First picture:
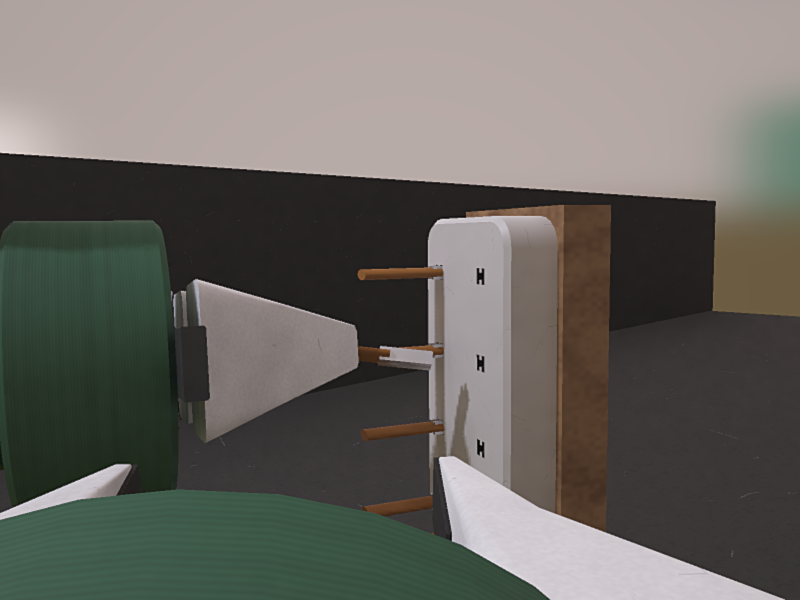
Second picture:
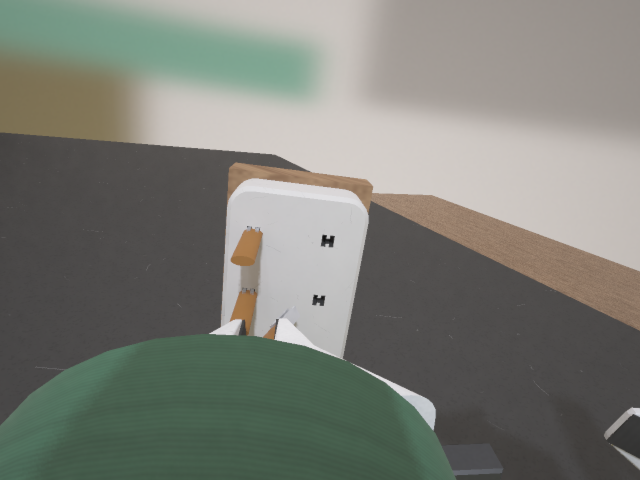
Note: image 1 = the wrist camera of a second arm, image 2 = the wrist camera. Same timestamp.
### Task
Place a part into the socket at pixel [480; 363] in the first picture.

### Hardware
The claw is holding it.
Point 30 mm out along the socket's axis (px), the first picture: [387, 371]

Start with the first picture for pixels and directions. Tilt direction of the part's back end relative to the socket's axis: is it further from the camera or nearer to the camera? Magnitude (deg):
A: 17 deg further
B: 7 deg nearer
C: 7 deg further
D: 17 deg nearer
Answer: A

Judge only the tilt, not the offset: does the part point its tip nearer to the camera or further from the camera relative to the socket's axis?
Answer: Nearer

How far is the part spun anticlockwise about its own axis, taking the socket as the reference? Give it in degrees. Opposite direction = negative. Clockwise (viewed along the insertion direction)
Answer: 34

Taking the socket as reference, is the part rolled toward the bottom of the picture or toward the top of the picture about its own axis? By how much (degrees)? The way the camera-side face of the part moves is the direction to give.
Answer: 34 deg up
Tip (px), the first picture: [431, 360]
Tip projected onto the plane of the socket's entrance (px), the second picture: [293, 298]

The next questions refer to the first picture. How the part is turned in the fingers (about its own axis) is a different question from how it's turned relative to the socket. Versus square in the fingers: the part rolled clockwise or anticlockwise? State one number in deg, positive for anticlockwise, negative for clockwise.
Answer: 25
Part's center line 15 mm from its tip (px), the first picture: [383, 356]
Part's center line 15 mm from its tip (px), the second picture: [279, 328]
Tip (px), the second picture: [292, 312]
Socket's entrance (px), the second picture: [318, 300]
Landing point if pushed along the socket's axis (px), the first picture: [464, 358]

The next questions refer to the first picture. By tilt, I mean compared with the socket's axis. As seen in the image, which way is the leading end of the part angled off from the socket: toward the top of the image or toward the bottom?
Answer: bottom

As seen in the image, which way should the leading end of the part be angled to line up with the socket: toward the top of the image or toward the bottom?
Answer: top
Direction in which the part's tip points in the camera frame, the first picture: [0.99, 0.11, 0.09]
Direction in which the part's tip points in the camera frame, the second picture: [0.24, -0.17, 0.96]

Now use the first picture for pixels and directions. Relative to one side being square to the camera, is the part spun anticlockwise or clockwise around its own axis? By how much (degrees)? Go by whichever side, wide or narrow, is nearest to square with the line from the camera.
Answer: Unclear from this view: somewhere between 10 deg anticlockwise and 43 deg anticlockwise. A closer look or another angle would help.
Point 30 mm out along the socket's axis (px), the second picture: [323, 344]

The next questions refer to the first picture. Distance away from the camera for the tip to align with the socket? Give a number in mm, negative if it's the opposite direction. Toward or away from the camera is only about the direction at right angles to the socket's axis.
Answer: -10.3

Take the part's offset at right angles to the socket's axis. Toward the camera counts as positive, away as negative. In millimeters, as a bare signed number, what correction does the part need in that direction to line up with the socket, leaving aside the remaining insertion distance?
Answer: 10.3

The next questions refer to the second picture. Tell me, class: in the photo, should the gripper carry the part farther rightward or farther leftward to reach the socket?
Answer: It should carry it farther rightward.

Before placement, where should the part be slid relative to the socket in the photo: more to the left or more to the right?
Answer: It should be slid more to the right.
